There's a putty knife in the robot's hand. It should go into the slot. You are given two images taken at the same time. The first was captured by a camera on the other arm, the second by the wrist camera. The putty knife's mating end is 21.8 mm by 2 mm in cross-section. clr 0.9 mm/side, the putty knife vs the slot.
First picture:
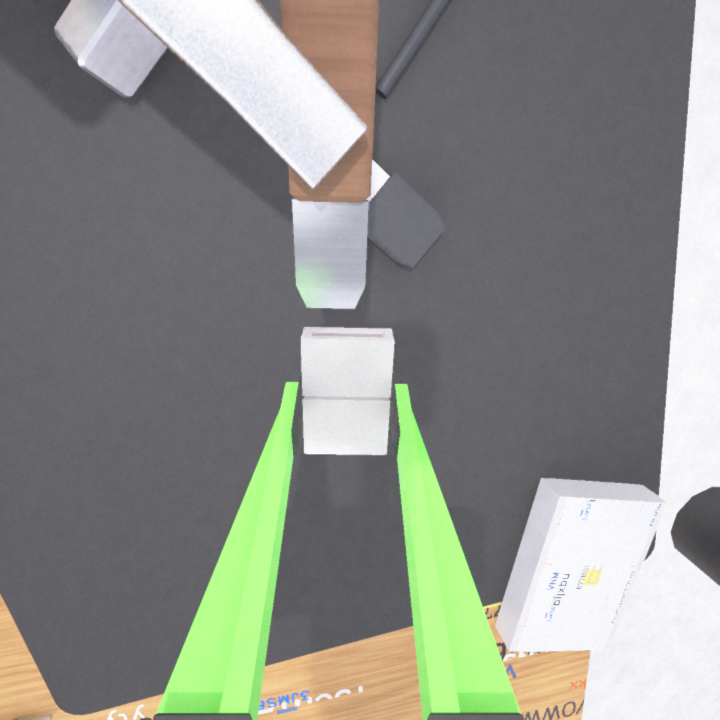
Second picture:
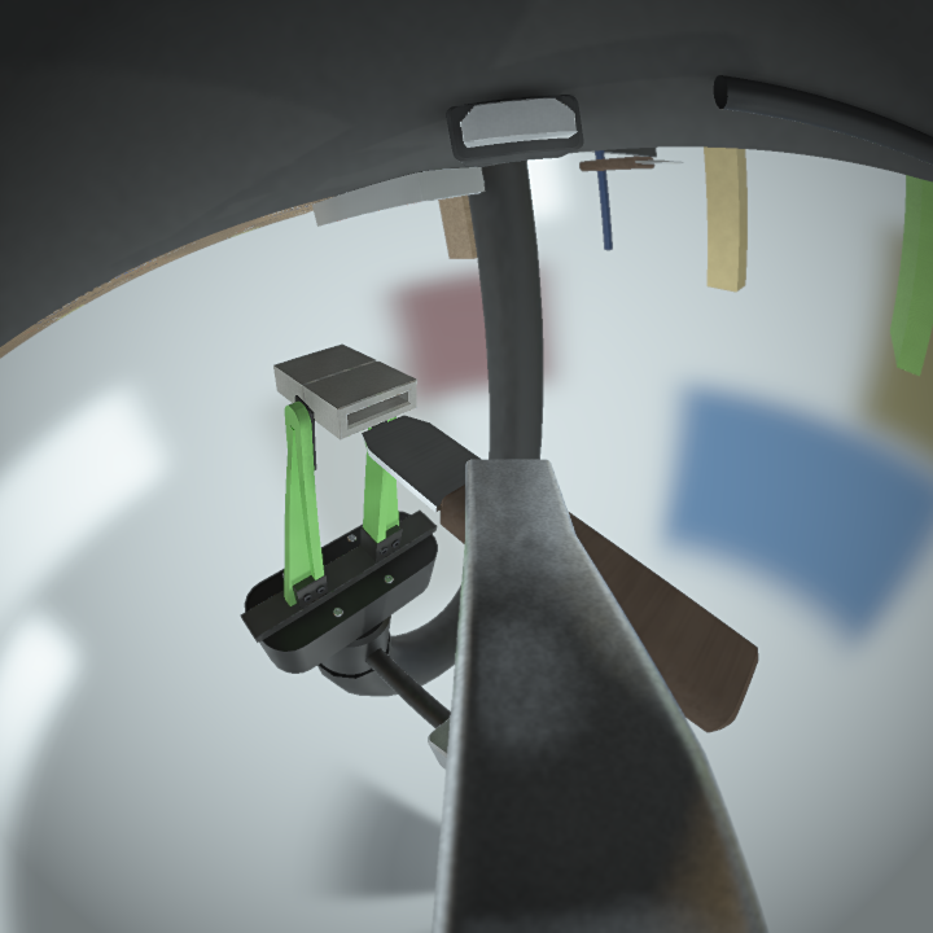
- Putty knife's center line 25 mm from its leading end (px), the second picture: (442, 470)
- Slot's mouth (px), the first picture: (347, 333)
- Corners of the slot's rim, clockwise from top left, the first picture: (313, 330), (382, 332), (383, 336), (312, 334)

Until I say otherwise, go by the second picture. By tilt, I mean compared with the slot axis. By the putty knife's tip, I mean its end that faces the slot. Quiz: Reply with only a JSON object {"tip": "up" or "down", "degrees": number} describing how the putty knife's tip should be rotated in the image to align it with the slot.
{"tip": "down", "degrees": 4}

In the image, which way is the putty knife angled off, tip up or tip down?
Tip up
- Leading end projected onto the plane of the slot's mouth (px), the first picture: (330, 332)
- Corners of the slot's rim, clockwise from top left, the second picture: (348, 415), (409, 392), (409, 402), (349, 426)
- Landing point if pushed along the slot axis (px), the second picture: (365, 413)

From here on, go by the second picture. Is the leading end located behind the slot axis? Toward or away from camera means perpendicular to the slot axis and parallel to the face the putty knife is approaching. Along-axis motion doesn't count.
No

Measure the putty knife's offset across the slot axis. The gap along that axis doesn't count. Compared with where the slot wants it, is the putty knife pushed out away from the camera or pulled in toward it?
Pulled in

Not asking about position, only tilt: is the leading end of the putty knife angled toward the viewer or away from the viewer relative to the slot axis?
Toward
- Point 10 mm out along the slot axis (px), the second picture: (400, 420)
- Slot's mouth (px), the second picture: (380, 408)
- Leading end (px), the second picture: (383, 425)
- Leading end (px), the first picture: (330, 307)
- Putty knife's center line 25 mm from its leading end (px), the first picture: (330, 231)
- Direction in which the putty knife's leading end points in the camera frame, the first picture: [-0.03, 0.85, 0.53]

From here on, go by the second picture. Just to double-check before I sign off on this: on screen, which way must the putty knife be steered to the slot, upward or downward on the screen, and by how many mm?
Upward, 3.8 mm

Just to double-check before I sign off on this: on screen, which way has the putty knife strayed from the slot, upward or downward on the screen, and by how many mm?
Downward, 3.8 mm
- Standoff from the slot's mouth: 9.0 mm
